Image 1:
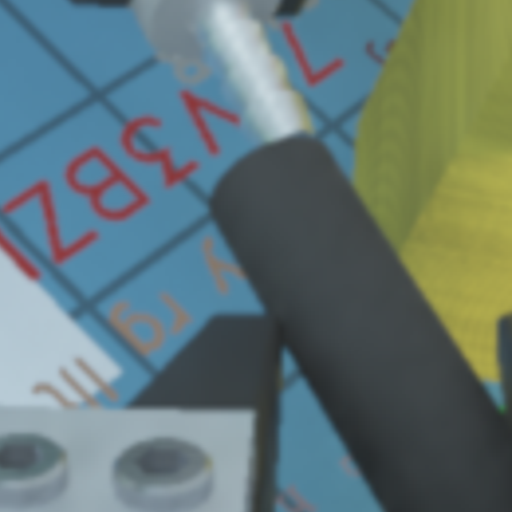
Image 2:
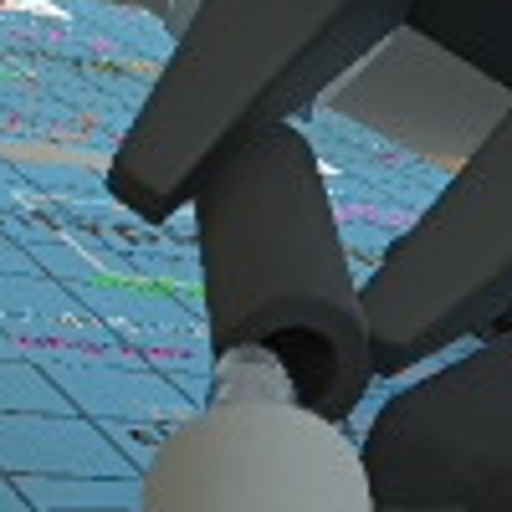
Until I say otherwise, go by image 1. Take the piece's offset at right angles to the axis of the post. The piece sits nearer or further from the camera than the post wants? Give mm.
Nearer, 1.7 mm.
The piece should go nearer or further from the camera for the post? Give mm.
Further, 1.7 mm.
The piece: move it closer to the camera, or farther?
Farther
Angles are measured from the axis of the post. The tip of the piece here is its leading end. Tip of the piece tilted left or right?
Left
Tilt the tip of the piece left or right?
Right
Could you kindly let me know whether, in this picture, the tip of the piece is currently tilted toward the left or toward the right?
The tip is tilted toward the left.
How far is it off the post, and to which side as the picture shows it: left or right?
2.9 mm to the left
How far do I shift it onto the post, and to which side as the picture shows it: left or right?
2.9 mm to the right
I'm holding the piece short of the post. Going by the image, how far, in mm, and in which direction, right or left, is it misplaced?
2.9 mm, left
